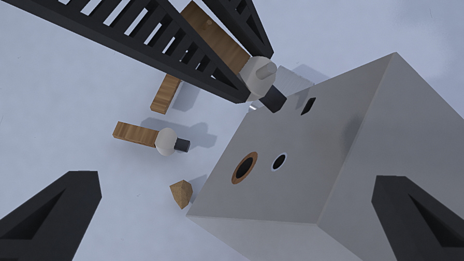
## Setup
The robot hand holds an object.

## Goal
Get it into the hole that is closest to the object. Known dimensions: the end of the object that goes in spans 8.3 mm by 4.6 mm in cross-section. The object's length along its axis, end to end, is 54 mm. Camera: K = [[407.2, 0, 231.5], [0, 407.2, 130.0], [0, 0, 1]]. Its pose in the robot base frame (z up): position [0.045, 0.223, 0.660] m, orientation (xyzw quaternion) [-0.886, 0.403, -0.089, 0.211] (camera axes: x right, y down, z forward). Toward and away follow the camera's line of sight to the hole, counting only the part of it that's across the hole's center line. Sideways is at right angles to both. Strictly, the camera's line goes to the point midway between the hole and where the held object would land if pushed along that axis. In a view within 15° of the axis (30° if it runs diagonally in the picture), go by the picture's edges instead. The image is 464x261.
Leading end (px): [280, 105]
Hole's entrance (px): [308, 105]
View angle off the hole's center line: 67.9°
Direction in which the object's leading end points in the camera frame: [0.73, 0.64, 0.25]
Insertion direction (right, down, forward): [0.76, 0.59, 0.28]
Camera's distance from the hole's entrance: 17.2 cm
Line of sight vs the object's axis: 73.0°
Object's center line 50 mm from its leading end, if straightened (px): [185, 24]
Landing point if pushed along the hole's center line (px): [296, 118]
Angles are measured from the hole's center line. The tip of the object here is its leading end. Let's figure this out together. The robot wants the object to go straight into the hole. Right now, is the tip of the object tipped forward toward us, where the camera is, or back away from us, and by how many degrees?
Forward toward us, 2.2 degrees.
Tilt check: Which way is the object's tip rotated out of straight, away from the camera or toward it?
The tip is rotated 2.2° toward the camera.
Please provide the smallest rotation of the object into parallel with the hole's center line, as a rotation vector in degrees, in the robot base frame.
[1, -2, 3]
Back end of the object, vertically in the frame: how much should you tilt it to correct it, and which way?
3.1°, down
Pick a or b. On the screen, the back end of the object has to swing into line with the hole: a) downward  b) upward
a
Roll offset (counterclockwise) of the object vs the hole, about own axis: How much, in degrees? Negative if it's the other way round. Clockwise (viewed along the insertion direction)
1.2
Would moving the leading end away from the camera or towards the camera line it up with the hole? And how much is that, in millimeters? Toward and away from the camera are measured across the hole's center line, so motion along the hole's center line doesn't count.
Towards, 0.5 mm
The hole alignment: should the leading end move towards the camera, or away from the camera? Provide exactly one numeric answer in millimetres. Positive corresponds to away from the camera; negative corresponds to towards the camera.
-0.5
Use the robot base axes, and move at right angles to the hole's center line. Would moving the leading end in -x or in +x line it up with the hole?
+x
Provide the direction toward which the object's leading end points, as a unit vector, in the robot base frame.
[0.12, -0.85, -0.52]
